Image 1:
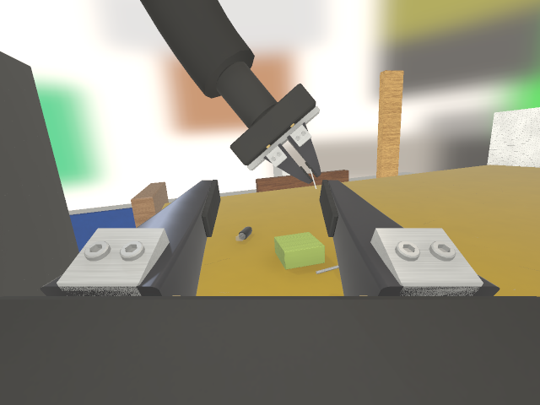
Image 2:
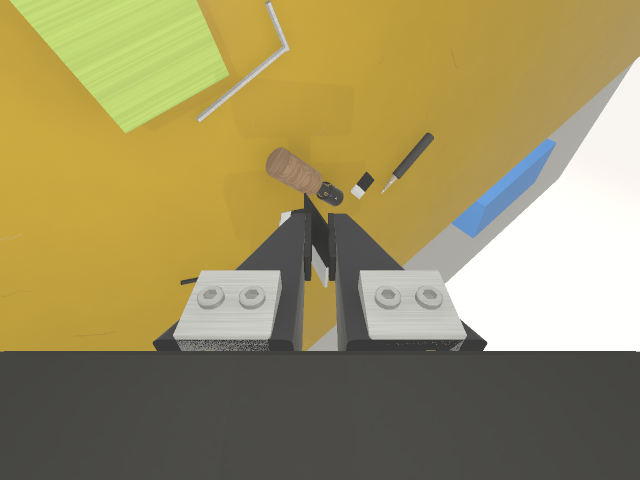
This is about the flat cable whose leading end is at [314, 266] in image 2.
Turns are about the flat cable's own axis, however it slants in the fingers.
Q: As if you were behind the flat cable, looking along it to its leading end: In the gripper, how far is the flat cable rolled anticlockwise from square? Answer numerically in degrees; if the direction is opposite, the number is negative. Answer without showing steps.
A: +22
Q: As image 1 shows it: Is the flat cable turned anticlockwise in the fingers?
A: No
